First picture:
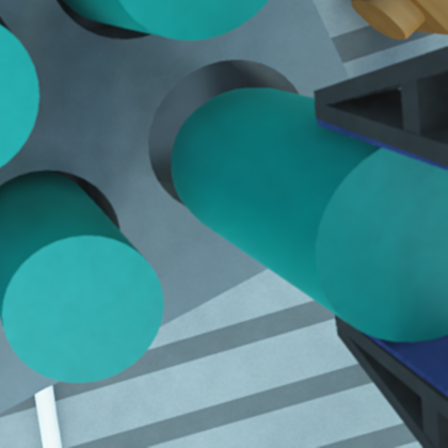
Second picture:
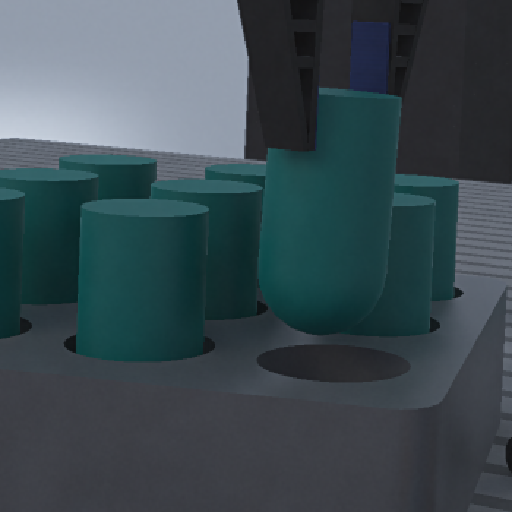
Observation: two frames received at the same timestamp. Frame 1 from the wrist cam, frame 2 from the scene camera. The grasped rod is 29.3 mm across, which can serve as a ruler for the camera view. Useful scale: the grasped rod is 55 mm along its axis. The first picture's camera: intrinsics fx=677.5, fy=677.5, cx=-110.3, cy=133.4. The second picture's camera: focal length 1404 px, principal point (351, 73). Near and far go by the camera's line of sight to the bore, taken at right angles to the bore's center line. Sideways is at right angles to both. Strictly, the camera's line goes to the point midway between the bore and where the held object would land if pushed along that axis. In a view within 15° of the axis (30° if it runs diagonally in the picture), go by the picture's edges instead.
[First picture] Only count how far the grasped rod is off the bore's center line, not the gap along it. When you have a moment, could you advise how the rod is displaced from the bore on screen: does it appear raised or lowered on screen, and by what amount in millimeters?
Lowered, 3 mm

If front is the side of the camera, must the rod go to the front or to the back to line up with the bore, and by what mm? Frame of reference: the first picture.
To the back, 5 mm.

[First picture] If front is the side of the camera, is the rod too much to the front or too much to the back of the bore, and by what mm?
Too much to the front, 5 mm.

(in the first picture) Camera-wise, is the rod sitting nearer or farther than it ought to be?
nearer

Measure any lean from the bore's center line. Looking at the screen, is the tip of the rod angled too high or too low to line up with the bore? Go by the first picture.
Too low

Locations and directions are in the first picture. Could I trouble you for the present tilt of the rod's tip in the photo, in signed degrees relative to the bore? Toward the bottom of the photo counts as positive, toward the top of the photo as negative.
+2°

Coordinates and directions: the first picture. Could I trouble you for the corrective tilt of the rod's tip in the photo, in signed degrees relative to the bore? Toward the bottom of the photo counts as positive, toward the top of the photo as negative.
-2°
